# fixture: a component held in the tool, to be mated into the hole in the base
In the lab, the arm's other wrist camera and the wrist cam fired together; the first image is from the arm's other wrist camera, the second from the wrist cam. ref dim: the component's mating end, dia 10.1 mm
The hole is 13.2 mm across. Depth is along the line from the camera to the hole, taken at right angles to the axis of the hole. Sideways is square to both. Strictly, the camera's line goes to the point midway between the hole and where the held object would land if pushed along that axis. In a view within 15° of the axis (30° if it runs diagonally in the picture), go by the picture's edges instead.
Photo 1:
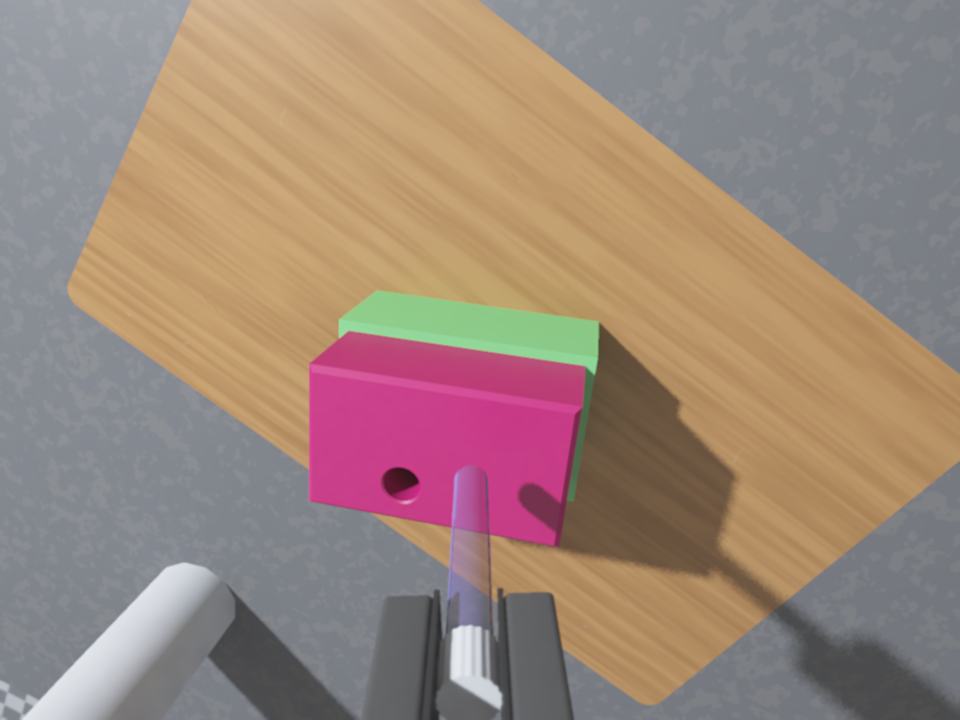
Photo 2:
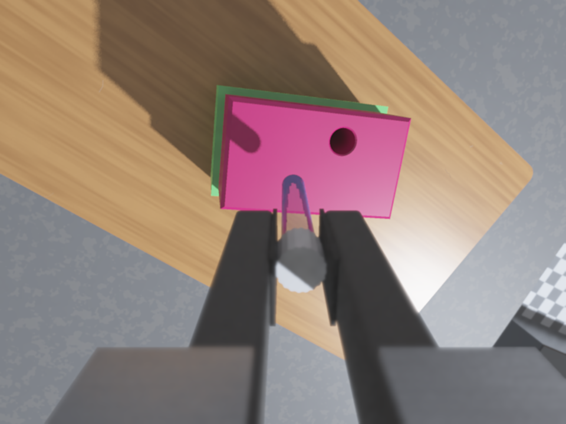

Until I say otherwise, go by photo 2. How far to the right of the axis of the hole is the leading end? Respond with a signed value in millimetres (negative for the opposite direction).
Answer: -29

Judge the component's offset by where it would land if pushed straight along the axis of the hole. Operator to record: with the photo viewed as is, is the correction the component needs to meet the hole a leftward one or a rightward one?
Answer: Rightward

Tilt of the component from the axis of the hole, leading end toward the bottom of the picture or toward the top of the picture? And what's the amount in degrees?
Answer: 0°

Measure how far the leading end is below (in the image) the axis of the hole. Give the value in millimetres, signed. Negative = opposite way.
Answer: 16

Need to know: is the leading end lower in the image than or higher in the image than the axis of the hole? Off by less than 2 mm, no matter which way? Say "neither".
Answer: lower
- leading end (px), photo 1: (471, 478)
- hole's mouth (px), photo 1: (401, 485)
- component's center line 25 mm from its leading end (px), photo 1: (470, 526)
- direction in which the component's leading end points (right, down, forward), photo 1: [-0.01, -0.33, 0.94]
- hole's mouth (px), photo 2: (342, 141)
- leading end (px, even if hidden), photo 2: (293, 184)
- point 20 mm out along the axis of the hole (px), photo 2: (357, 147)
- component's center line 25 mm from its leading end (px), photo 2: (294, 201)
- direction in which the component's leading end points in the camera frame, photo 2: [0.00, -0.32, 0.95]
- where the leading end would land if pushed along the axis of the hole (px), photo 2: (285, 175)
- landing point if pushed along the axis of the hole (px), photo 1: (482, 449)

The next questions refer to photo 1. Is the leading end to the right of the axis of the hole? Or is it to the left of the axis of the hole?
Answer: right

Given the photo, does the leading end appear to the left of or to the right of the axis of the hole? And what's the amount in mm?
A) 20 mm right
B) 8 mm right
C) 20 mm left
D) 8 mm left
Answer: A
